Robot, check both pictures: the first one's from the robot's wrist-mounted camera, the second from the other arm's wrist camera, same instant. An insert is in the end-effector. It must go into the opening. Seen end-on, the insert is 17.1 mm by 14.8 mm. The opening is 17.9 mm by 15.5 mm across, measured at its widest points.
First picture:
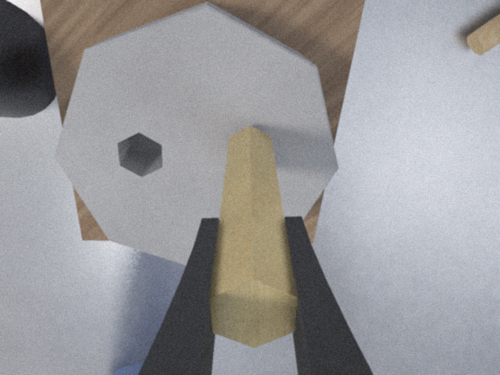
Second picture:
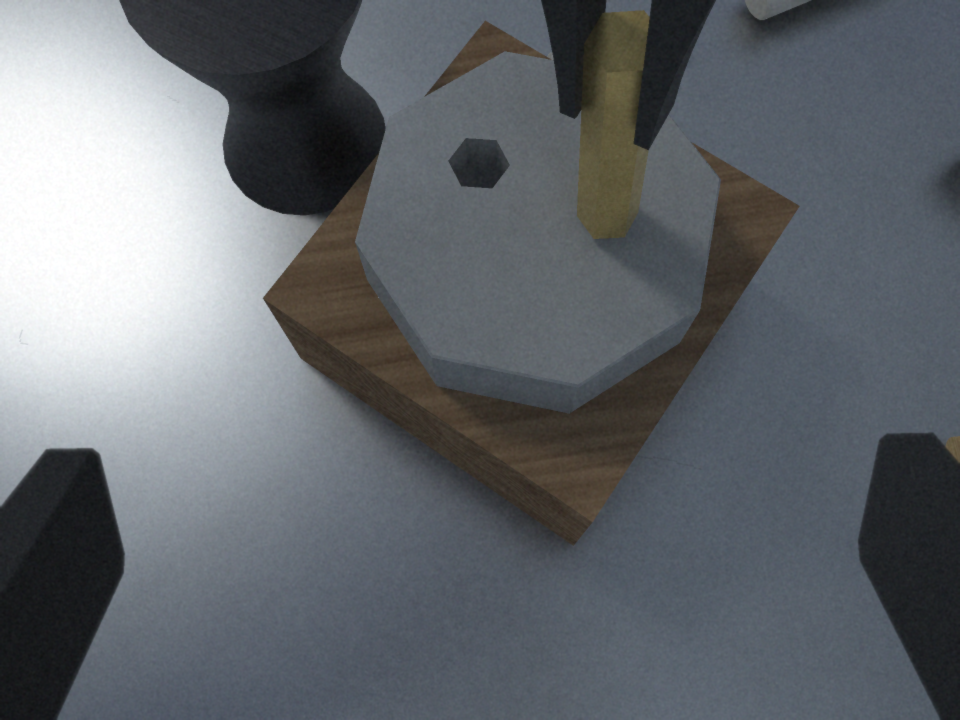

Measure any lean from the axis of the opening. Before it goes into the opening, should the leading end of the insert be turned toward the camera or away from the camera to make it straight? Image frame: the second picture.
away
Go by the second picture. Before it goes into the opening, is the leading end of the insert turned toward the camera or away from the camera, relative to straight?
toward
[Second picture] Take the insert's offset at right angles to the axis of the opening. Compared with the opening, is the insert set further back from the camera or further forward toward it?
Further forward
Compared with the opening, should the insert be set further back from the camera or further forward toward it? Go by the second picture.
Further back
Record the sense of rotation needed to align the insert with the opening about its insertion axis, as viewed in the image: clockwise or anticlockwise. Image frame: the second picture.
clockwise
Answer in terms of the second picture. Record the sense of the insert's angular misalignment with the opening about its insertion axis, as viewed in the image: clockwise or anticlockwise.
anticlockwise
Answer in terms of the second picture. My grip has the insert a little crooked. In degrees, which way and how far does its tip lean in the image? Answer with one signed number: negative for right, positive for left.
-4°
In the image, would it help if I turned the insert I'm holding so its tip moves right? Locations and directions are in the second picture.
No
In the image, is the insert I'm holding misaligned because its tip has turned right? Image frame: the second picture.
Yes
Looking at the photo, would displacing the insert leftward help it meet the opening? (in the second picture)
Yes
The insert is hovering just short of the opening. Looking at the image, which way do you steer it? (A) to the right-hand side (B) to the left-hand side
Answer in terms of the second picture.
B
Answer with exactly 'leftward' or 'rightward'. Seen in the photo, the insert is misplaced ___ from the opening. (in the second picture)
rightward
